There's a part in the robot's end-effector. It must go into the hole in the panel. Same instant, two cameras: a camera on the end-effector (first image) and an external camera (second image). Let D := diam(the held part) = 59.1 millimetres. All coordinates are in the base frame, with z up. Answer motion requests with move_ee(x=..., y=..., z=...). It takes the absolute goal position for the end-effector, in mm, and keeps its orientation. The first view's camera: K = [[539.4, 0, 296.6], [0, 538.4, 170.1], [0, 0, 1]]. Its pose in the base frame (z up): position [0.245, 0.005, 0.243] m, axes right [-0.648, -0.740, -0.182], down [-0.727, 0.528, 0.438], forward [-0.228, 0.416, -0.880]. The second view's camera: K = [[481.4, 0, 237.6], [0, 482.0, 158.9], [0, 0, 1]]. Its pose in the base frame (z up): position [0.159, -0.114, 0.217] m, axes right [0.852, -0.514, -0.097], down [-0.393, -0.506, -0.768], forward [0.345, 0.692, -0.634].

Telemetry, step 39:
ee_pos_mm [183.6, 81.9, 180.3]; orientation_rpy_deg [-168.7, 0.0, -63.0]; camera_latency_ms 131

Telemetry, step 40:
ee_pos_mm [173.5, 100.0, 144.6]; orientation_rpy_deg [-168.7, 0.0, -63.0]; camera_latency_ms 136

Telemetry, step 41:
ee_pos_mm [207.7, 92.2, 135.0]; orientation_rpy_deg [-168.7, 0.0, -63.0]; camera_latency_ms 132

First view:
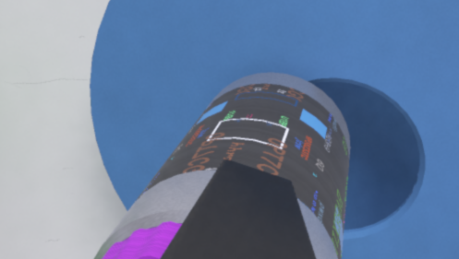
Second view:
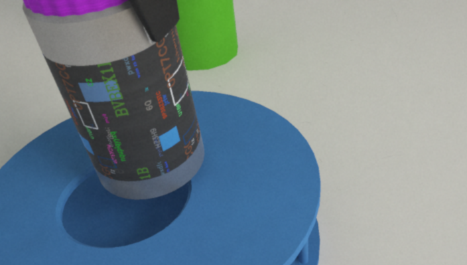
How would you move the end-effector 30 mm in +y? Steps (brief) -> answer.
Now at [207.7, 92.2, 135.0]
Move by [0.0, 30.0, 0.0]
x: 207.7 + 0.0 = 207.7
y: 92.2 + 30.0 = 122.2
z: 135.0 + 0.0 = 135.0
Answer: move_ee(x=207.7, y=122.2, z=135.0)
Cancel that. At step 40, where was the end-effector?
[173.5, 100.0, 144.6]
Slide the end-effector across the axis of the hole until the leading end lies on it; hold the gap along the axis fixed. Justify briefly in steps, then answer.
Now at [207.7, 92.2, 135.0]
Move by [-21.9, -11.5, 0.0]
x: 207.7 - 21.9 = 185.8
y: 92.2 - 11.5 = 80.7
z: 135.0 + 0.0 = 135.0
Answer: move_ee(x=185.8, y=80.7, z=135.0)
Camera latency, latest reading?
132 ms
